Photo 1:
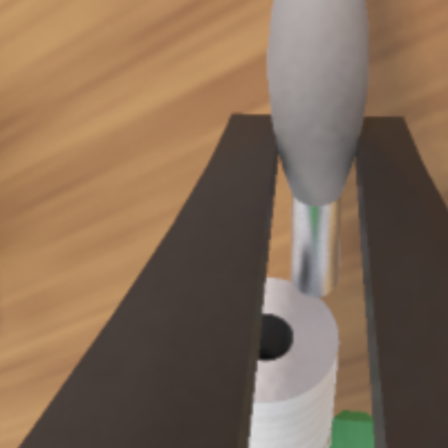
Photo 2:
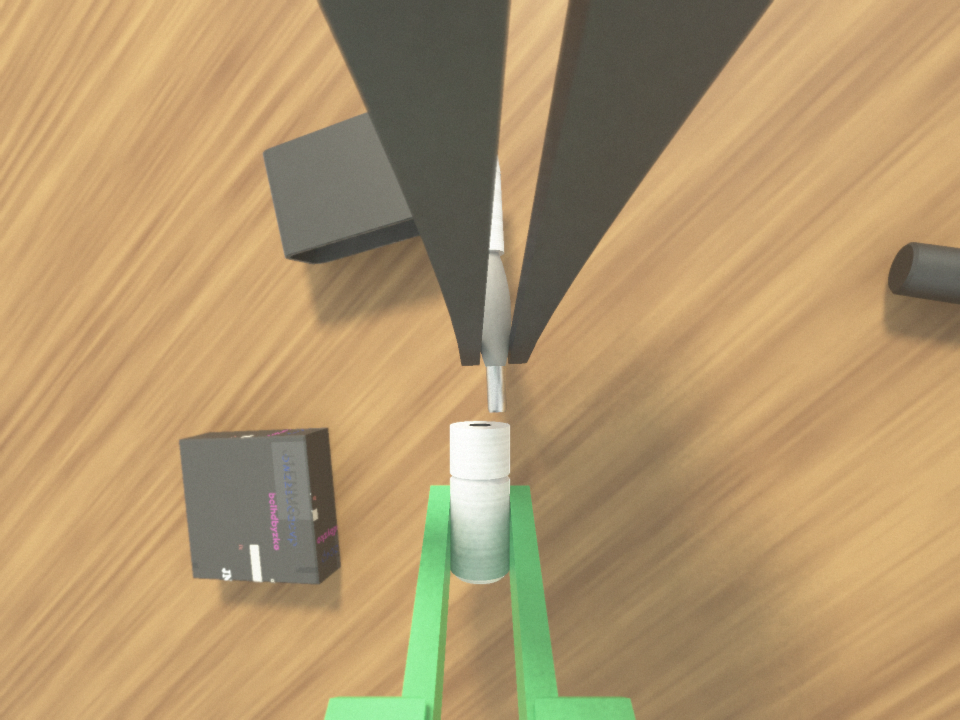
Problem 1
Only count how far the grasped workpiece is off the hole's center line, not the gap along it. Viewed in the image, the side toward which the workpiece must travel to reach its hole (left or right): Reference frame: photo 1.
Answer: Left
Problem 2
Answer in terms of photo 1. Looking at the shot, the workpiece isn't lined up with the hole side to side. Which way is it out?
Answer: Right
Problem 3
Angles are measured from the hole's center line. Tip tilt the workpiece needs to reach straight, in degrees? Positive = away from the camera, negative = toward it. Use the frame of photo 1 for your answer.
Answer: +6°
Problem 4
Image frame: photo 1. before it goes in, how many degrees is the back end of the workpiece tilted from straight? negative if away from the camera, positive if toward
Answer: -6°
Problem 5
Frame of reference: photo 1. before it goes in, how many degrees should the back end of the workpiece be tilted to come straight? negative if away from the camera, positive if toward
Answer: +6°
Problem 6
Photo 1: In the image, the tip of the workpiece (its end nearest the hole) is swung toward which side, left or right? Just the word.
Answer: right
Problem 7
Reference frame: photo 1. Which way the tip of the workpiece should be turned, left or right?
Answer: It should be turned to the left.
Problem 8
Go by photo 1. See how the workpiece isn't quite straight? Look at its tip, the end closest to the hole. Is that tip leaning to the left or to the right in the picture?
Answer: Right
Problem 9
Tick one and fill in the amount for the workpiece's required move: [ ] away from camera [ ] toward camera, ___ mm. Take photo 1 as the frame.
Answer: Toward camera, 5.1 mm
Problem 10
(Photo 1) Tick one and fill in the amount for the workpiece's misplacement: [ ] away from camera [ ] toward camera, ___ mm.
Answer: Away from camera, 5.1 mm
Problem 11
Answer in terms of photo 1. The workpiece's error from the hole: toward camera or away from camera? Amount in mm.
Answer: Away from camera, 5.1 mm.
